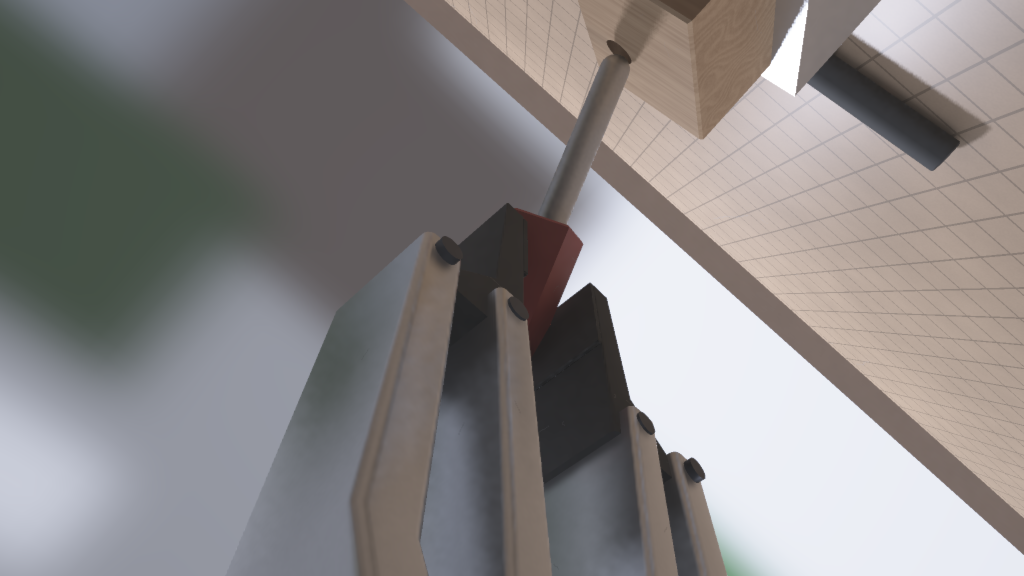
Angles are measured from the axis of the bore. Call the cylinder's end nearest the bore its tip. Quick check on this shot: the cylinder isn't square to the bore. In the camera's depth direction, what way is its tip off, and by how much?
Away from the camera, 6°

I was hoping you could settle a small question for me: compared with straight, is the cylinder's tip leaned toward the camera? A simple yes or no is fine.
No

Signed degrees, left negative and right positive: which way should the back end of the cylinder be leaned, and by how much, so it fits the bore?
-19°

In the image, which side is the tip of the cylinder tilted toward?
Left

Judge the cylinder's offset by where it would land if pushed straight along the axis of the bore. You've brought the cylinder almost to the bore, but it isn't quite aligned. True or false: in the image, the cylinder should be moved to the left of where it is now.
True

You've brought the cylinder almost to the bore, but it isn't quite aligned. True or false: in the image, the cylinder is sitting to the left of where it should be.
False
